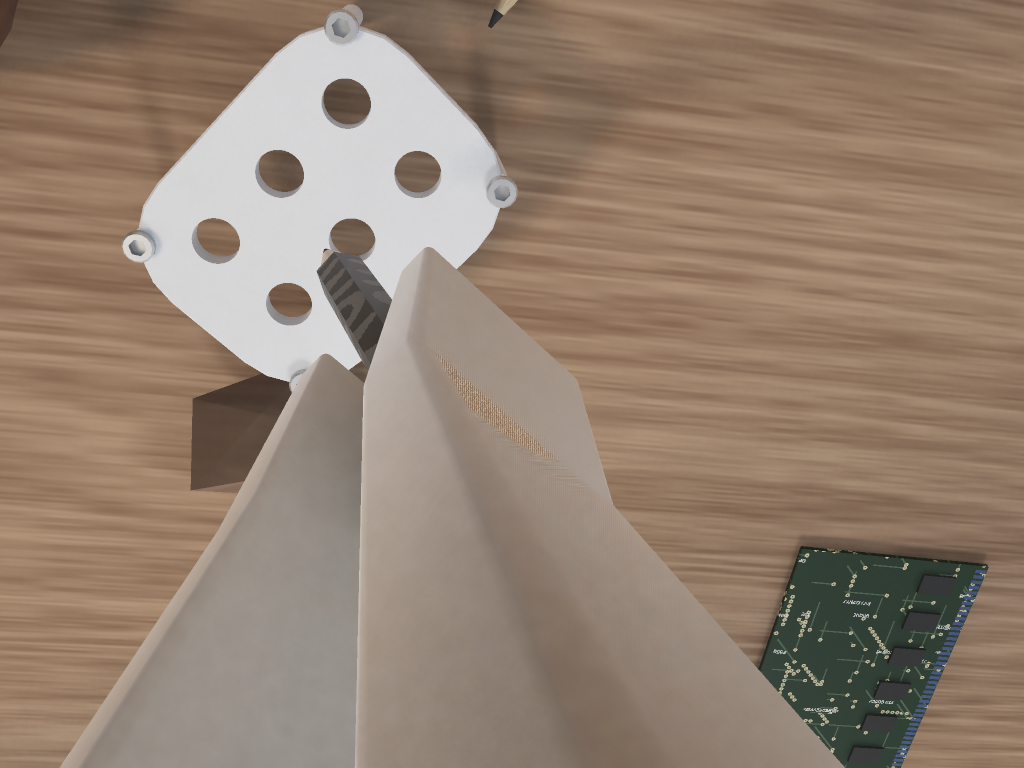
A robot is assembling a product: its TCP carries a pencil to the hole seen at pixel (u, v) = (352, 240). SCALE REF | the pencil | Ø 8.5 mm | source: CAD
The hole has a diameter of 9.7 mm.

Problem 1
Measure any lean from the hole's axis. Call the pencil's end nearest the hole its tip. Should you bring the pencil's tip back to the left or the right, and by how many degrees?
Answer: The right, 13.2°

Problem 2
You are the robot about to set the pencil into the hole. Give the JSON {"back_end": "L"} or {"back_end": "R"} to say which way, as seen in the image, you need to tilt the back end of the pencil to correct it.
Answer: {"back_end": "L"}

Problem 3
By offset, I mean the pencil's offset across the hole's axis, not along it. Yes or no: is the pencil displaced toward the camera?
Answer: Yes

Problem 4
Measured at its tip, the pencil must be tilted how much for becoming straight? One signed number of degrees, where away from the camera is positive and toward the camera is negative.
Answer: -4.4°

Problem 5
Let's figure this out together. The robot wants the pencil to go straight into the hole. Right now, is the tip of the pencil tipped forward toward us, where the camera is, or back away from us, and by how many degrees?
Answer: Back away from us, 4.4 degrees.

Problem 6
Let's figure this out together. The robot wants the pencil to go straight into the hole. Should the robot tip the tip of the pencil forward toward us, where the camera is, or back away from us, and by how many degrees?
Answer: Forward toward us, 4.4 degrees.

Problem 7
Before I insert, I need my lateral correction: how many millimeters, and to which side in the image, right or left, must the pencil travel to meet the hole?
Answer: 4.4 mm, right
